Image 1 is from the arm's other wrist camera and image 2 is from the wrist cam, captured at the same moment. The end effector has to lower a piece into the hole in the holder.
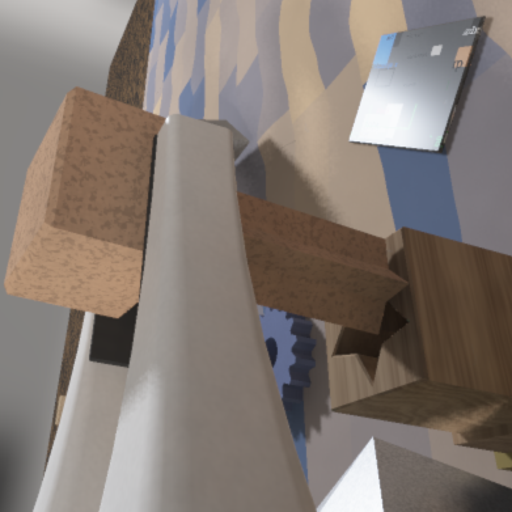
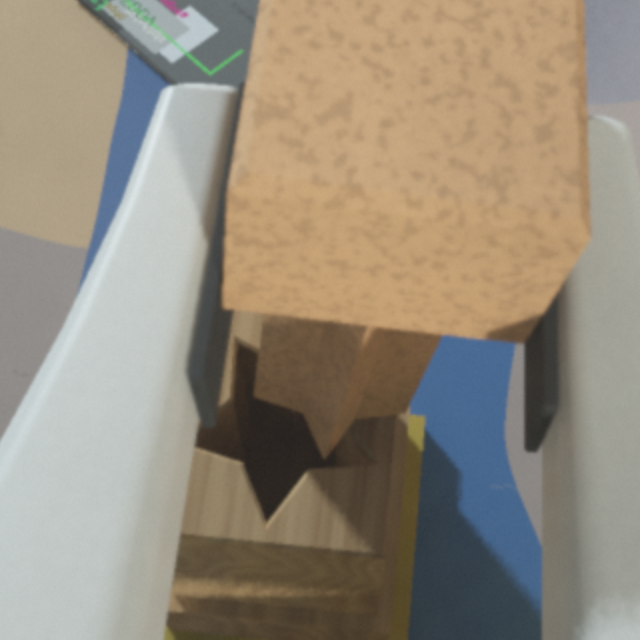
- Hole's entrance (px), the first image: (364, 321)
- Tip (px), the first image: (375, 288)
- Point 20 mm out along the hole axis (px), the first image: (273, 301)
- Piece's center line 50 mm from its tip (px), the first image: (135, 220)
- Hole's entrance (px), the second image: (282, 421)
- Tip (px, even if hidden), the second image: (331, 384)
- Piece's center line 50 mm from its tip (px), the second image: (390, 177)
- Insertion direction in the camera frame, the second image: [-0.05, 0.55, 0.83]
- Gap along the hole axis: 0.9 mm
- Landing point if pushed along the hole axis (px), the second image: (331, 387)
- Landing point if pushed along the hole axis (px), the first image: (379, 288)
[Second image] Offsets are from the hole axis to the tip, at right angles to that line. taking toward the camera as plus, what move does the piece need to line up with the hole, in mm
+3.7 mm
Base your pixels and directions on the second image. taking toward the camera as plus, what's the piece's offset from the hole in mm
-3.7 mm
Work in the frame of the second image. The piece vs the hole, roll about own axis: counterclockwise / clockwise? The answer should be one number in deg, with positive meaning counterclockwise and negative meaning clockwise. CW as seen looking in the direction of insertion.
1
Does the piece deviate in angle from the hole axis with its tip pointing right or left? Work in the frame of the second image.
Left
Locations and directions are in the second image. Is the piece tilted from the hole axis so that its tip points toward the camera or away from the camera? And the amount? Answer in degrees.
Away, 2°
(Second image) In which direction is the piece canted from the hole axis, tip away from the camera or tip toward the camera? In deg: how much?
Away, 2°
